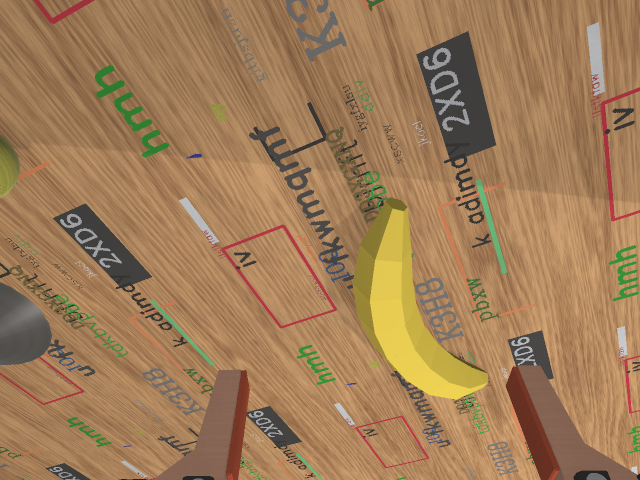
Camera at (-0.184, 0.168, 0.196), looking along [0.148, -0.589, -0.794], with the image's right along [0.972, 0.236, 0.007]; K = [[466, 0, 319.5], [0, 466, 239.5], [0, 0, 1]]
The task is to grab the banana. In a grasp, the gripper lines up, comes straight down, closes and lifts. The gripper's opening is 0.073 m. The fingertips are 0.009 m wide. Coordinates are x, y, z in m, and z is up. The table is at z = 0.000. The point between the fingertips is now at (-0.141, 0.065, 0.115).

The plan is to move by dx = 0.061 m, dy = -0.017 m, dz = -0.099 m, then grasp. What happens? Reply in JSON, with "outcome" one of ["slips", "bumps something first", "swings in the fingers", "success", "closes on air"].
{"outcome": "bumps something first"}

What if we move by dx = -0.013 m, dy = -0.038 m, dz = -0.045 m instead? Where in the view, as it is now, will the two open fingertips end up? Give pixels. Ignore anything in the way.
(214, 336) and (396, 333)

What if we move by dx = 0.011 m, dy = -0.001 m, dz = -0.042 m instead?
(292, 287) and (497, 284)

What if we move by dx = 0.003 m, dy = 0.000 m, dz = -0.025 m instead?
(266, 315) and (492, 312)
